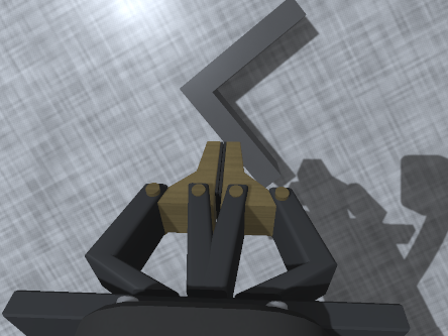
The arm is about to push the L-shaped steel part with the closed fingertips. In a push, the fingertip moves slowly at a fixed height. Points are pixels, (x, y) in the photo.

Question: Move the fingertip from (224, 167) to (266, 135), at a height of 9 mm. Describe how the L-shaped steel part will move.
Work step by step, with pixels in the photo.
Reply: In the photo, it goes mostly right.
The center of mass is at (240, 90).
The push's line passes below the center of mass.
Pushing right, below the center of mass, turns it counterclockwise.
Answer: It slides, and turns counterclockwise by about 30° (seen from above).
